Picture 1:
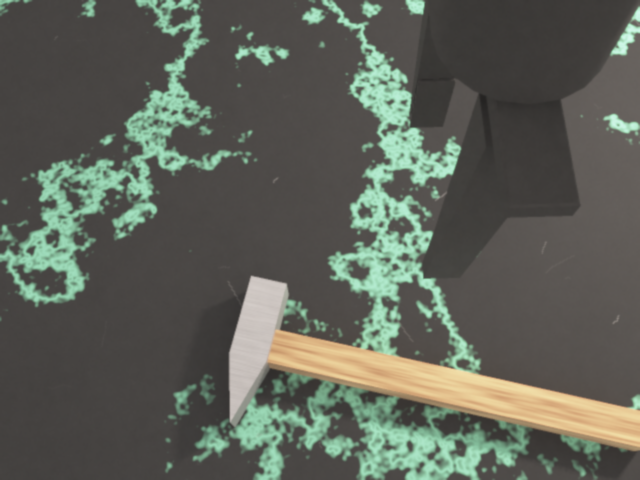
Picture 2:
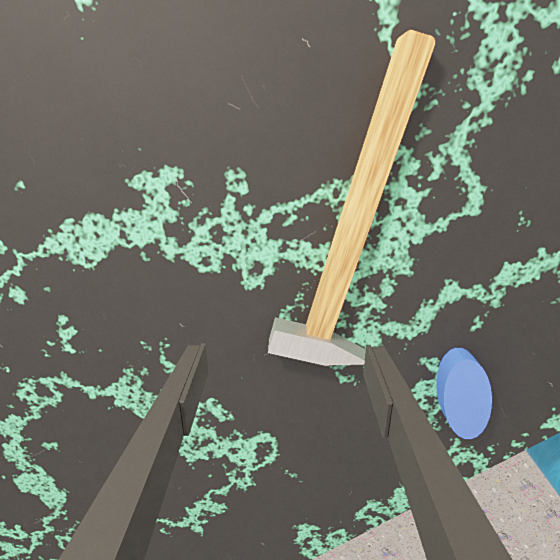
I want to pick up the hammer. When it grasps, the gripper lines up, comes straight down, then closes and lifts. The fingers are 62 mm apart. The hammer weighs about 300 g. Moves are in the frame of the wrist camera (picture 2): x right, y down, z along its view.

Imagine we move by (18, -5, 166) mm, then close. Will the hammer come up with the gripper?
Yes

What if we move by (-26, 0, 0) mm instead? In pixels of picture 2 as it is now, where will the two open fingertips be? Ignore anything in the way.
(142, 358) and (299, 359)

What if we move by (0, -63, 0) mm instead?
(207, 200) and (364, 200)

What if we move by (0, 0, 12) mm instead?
(212, 352) and (357, 353)

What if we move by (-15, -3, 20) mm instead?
(182, 341) and (319, 342)

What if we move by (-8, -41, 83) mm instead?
(220, 263) and (321, 263)

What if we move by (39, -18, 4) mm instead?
(303, 311) and (456, 312)
